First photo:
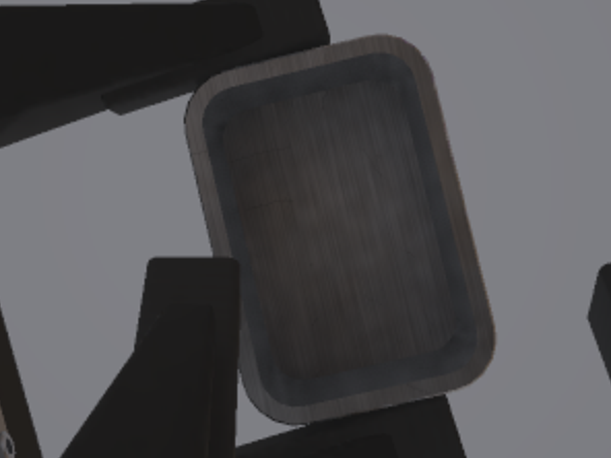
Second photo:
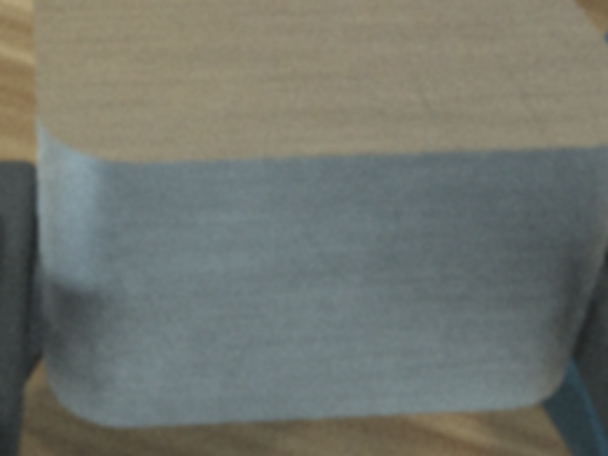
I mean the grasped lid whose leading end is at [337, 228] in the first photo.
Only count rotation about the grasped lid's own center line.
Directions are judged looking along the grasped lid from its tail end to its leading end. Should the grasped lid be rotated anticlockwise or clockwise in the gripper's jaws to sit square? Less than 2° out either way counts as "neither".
clockwise
